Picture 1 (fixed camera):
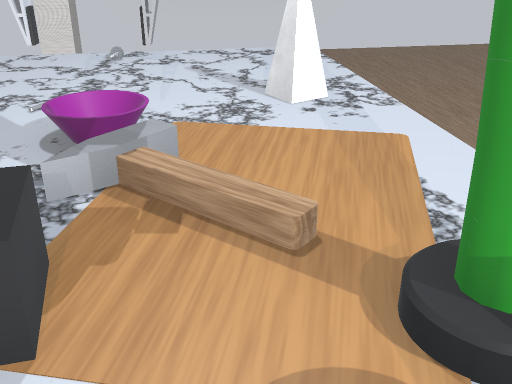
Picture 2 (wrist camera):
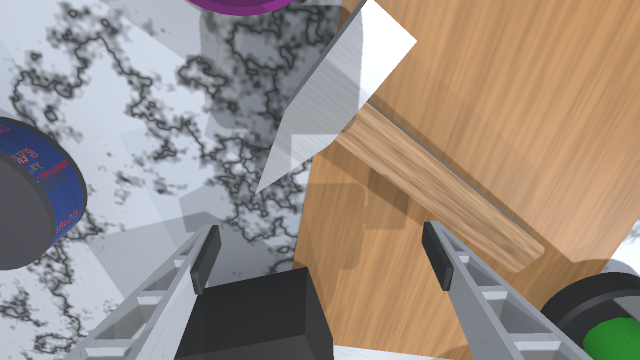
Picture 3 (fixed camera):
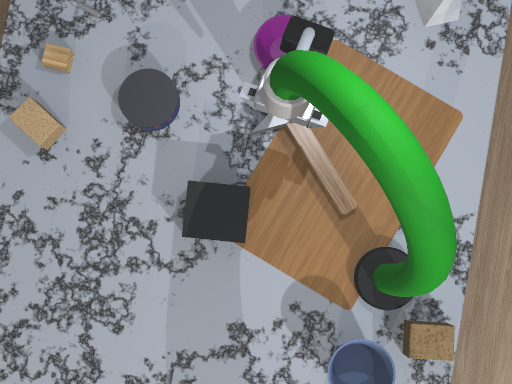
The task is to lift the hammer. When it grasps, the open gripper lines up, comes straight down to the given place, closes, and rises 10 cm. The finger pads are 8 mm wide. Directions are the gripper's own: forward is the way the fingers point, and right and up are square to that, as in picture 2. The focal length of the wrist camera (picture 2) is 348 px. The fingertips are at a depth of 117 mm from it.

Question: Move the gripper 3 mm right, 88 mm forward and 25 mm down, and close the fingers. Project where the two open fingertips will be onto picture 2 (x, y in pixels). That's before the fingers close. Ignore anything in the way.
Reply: (268, 182) and (382, 181)

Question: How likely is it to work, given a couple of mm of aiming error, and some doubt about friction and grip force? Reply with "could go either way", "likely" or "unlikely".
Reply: unlikely

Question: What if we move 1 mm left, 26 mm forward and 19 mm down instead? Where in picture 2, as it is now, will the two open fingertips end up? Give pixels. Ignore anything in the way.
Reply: (240, 234) and (398, 232)

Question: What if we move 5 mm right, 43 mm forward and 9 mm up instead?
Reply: (253, 159) and (408, 157)

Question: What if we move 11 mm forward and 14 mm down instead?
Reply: (232, 249) and (410, 246)
